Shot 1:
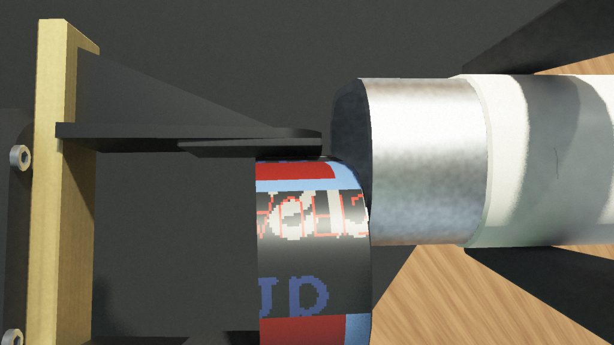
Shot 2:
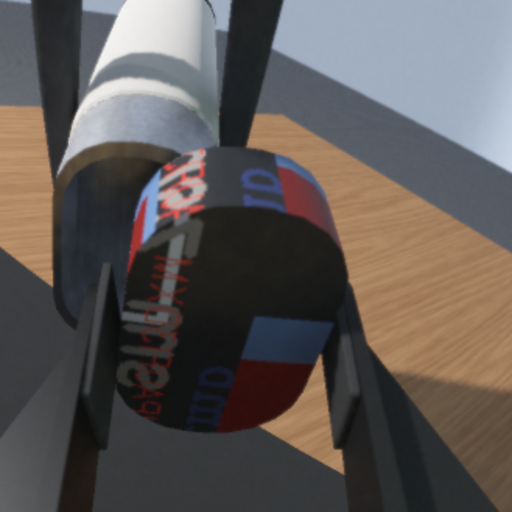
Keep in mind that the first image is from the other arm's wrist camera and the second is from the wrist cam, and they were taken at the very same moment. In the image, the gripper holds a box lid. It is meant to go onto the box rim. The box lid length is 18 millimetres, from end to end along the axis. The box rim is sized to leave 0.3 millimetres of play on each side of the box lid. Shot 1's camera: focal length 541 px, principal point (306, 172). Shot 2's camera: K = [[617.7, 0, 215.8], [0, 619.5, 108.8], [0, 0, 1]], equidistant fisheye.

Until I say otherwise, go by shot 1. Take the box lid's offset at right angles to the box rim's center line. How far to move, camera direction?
3.0 mm toward the camera.
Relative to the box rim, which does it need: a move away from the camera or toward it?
toward
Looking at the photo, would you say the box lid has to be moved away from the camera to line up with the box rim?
No
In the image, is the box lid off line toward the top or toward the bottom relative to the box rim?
Toward the bottom
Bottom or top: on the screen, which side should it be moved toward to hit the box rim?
top
